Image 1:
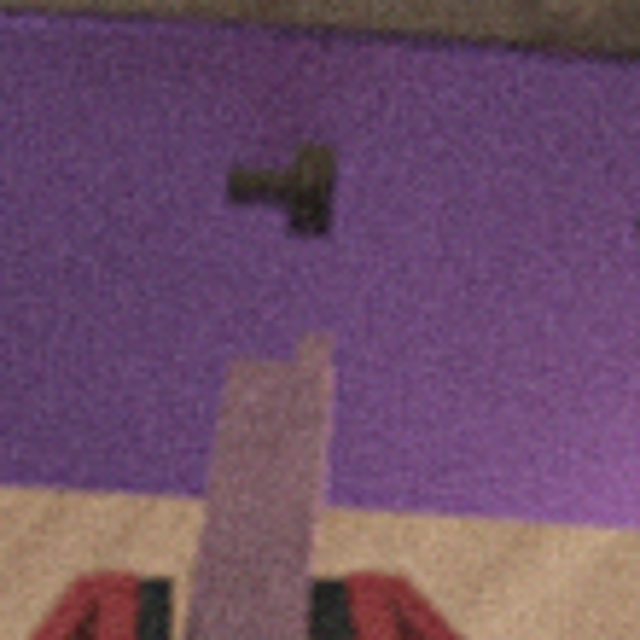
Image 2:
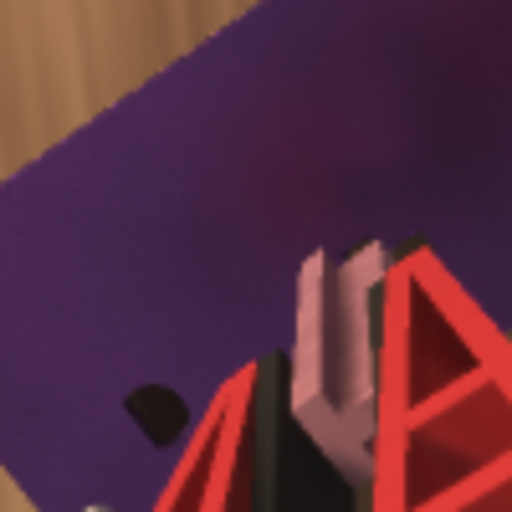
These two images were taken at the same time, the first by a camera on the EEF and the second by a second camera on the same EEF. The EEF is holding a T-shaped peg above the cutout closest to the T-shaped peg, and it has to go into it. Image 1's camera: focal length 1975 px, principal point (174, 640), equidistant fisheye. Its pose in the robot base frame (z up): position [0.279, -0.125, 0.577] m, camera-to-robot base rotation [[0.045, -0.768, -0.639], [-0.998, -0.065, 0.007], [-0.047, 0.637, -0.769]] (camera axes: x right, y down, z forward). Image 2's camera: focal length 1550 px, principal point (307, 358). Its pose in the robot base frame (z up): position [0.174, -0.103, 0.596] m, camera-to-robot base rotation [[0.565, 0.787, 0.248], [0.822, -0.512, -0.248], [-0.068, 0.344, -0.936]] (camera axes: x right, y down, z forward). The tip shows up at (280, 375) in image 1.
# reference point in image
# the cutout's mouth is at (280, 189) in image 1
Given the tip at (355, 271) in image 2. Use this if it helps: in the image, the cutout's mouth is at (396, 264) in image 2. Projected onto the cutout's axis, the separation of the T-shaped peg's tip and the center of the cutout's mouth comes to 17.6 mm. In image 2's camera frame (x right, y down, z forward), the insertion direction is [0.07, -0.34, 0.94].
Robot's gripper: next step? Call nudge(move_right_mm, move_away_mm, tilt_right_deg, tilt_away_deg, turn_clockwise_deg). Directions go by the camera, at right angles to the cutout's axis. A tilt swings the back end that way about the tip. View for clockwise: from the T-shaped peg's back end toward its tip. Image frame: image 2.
nudge(4.0, 4.3, -3, 2, 3)
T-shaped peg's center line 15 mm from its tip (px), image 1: (264, 497)
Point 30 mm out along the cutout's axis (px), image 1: (279, 400)
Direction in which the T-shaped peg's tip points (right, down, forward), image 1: [0.11, -0.63, 0.77]
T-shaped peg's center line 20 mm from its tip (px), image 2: (359, 334)
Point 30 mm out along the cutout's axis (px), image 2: (391, 364)
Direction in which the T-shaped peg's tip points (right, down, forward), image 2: [0.01, -0.31, 0.95]
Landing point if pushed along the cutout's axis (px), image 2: (361, 221)
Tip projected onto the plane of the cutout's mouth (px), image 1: (281, 256)
